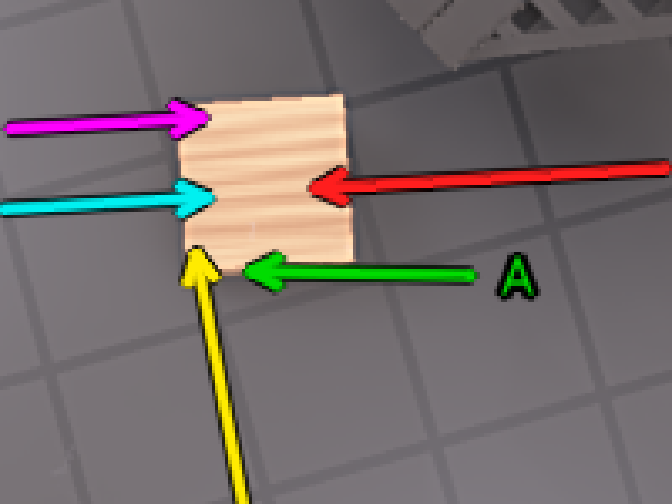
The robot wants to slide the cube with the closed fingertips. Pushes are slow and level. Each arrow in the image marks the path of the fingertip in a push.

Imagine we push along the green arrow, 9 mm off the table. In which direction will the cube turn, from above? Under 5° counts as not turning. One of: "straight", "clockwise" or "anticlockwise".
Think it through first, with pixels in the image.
The push goes from (470, 275) to (251, 271).
In the image, it goes mostly left.
The center of mass is at (261, 191).
The push's line passes below the center of mass.
Pushing left, below the center of mass, turns it clockwise.
Answer: clockwise
